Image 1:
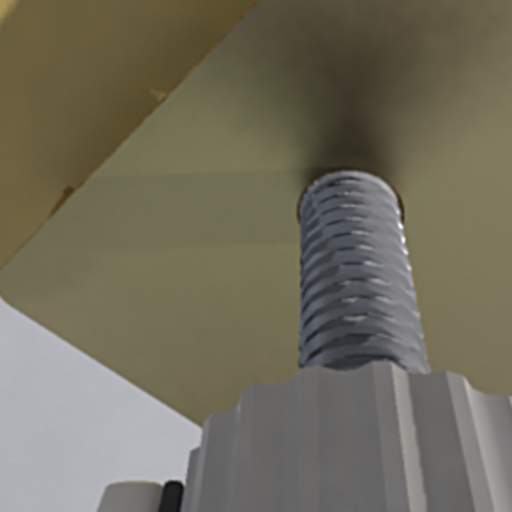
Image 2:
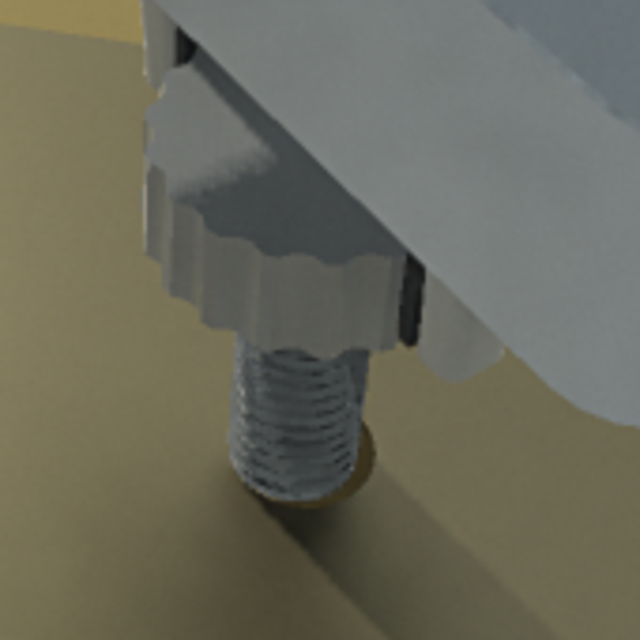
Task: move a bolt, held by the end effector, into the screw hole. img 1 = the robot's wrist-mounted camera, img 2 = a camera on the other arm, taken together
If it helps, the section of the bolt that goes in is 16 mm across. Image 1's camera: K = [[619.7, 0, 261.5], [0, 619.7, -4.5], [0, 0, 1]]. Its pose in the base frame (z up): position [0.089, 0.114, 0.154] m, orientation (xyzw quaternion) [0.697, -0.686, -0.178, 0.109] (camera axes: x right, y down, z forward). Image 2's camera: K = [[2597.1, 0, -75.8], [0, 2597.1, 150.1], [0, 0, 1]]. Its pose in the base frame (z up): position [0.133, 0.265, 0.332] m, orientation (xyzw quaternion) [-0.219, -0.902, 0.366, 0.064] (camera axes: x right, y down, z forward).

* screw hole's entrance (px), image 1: (350, 213)
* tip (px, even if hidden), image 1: (349, 206)
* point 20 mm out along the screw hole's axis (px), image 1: (354, 321)
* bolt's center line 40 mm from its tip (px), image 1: (373, 490)
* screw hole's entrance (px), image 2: (303, 449)
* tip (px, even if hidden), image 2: (291, 453)
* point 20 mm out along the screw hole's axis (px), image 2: (313, 345)
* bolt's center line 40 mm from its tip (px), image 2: (313, 225)
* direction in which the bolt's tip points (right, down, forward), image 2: [0.04, 0.72, 0.70]
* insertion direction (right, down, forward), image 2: [0.04, 0.69, 0.72]
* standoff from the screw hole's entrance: 0 mm
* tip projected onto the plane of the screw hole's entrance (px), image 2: (291, 455)
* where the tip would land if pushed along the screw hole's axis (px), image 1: (349, 204)
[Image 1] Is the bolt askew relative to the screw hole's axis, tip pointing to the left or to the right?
left
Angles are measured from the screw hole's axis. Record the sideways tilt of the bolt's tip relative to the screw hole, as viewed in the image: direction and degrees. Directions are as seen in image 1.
Left, 2°
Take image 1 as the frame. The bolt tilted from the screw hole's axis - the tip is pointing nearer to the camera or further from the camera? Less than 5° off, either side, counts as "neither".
neither
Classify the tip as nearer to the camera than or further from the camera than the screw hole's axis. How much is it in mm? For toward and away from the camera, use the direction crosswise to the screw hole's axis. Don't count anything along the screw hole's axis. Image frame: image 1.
nearer, 2 mm
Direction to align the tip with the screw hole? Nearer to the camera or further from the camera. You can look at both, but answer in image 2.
further
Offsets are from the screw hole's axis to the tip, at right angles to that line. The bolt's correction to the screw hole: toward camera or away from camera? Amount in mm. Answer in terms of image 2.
Away from camera, 1 mm.
